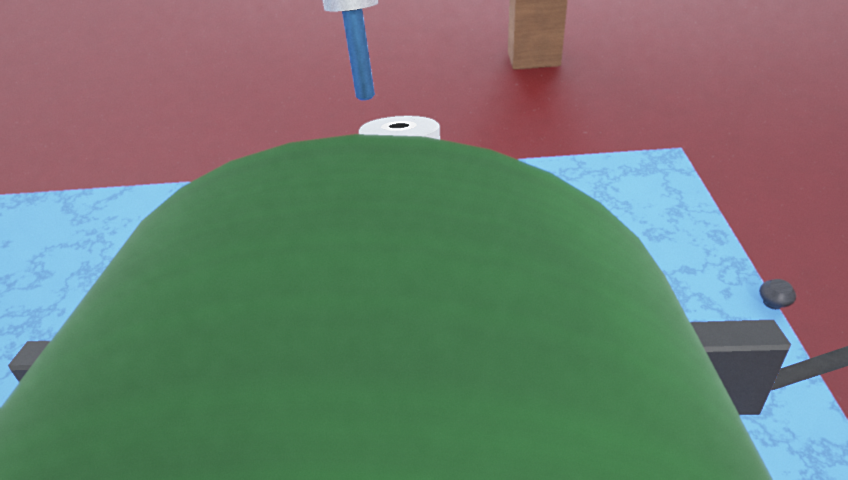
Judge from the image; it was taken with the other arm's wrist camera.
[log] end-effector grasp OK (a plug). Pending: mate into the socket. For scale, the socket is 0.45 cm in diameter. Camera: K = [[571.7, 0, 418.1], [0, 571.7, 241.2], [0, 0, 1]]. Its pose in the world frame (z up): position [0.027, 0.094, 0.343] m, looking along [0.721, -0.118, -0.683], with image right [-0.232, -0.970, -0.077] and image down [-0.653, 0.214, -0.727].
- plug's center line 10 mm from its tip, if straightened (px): (361, 48)
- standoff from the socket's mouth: 6 mm
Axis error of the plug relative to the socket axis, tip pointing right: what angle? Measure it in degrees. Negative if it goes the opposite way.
+3
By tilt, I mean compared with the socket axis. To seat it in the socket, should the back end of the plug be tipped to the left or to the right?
right
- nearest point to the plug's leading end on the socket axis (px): (396, 96)
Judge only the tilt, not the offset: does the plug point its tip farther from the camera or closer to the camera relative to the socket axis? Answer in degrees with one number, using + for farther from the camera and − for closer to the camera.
+4
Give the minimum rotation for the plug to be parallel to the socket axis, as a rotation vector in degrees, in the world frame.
[4, 3, -1]
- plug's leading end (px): (365, 98)
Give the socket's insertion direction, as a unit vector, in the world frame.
[-0.28, 0.09, -0.96]
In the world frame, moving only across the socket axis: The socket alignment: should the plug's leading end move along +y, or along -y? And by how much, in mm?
6 mm -y
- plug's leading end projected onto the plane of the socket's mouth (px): (368, 127)
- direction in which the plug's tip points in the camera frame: [0.11, 0.86, 0.50]
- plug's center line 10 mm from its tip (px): (358, 48)
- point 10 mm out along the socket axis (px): (395, 77)
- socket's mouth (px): (399, 125)
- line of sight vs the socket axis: 75°
